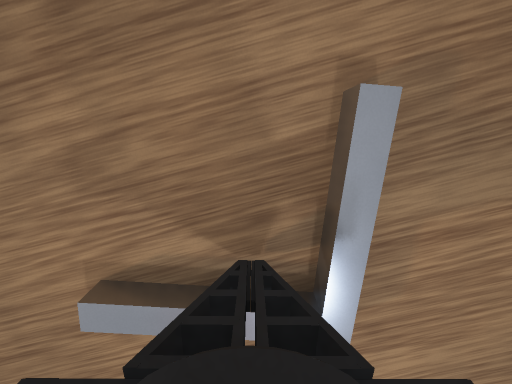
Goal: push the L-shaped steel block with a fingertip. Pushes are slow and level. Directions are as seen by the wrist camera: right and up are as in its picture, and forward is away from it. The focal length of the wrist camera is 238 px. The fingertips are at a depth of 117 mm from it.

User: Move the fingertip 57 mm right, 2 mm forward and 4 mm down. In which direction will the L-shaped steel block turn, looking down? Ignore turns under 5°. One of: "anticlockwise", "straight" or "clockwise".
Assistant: straight

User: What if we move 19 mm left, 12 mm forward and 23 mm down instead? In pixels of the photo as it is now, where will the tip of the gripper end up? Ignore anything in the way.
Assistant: [215, 299]
